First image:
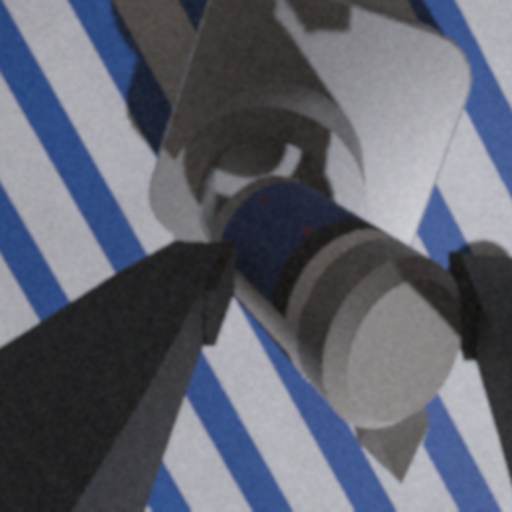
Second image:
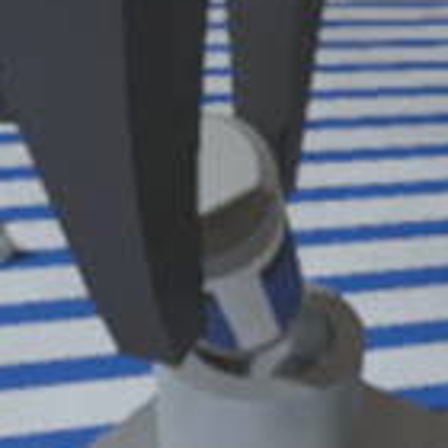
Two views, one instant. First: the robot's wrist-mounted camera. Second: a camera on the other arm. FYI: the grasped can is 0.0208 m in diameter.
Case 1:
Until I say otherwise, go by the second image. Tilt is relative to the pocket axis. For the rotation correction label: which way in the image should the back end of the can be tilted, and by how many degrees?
Right, 9°

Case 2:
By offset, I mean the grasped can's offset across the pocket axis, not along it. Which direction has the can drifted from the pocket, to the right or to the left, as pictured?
It has drifted to the left.

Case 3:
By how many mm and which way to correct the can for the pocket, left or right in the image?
2.6 mm right

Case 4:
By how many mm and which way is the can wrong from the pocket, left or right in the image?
2.6 mm left

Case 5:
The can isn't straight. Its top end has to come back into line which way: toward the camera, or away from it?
away
